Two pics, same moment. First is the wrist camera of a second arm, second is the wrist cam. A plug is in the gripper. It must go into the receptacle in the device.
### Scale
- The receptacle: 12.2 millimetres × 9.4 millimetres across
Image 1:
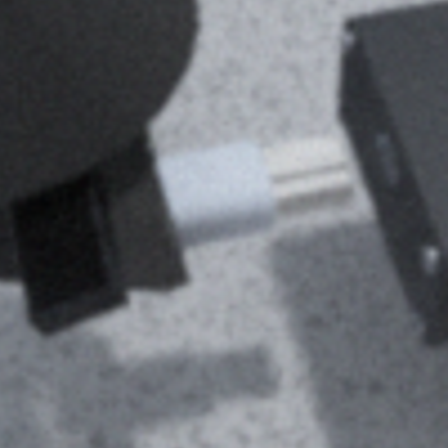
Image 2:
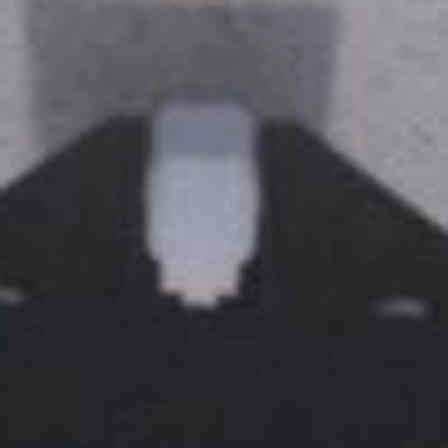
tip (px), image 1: (342, 168)
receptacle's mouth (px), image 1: (387, 159)
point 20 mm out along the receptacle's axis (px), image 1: (285, 180)
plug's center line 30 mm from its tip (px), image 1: (187, 200)
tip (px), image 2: (200, 277)
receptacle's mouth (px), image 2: (199, 299)
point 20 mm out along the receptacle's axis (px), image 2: (201, 246)
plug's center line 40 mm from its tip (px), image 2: (203, 148)
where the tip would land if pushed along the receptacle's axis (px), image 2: (199, 299)
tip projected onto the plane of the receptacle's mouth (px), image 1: (387, 159)
